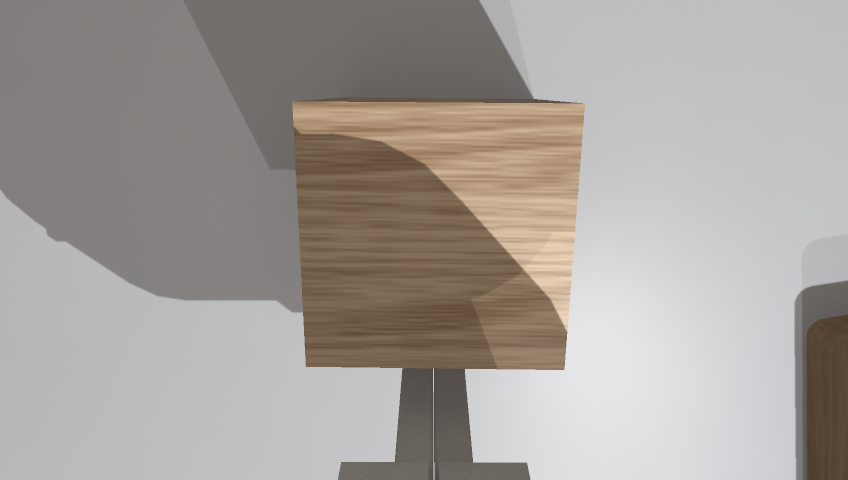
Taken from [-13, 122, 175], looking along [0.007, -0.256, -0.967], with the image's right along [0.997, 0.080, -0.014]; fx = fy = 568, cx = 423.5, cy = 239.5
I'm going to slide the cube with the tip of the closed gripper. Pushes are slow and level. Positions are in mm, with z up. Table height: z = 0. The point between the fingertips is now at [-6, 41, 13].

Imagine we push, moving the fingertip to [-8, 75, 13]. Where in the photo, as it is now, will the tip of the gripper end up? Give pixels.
[435, 257]

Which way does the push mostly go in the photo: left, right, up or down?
up

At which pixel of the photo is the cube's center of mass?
[435, 214]

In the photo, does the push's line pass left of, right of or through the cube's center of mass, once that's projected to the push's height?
Through it

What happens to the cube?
It slides along with almost no turn.
